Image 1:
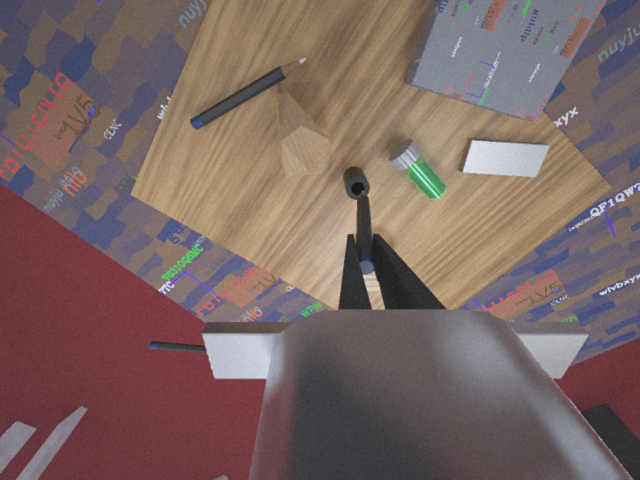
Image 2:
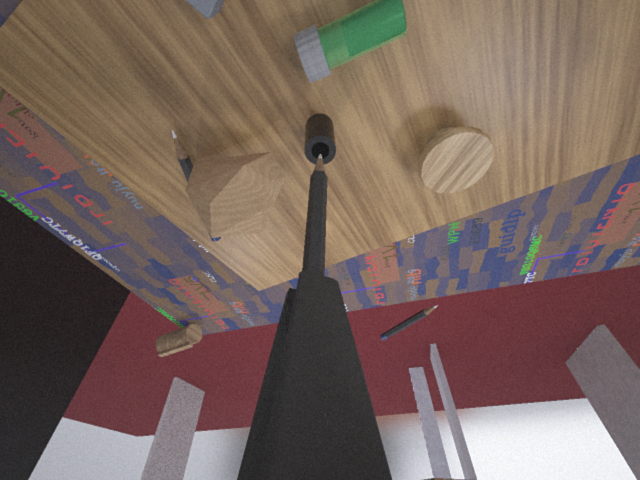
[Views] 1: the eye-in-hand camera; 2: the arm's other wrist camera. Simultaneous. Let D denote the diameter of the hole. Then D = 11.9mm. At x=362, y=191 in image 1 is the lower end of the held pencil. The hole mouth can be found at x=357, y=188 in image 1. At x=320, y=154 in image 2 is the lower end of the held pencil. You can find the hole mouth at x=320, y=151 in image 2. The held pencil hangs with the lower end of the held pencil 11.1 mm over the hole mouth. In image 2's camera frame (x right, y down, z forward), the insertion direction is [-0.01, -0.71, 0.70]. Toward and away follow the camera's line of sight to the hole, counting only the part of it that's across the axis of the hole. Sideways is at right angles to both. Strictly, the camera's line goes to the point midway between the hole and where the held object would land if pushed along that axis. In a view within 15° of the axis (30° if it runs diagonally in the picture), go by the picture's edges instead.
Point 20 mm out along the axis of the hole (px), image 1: x=360, y=196
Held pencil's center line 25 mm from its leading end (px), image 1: x=363, y=202
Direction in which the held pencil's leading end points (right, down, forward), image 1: [0.12, -0.48, 0.87]
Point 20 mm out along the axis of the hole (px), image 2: x=320, y=166
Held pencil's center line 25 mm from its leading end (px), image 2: x=318, y=180
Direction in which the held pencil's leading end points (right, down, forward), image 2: [0.04, -0.79, 0.62]
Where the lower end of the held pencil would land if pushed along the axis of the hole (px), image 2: x=320, y=146
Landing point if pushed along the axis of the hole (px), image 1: x=361, y=187

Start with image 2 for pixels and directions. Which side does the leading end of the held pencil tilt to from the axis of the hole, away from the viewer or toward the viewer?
Toward

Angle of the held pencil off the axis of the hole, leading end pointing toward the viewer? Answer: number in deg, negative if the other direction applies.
6

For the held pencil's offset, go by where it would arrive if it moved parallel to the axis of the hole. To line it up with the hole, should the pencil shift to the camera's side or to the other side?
the other side

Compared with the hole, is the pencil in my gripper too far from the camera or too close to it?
It's too close to the camera.

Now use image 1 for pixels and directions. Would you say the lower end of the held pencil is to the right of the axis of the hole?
Yes

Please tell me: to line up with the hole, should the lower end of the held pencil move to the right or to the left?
Left
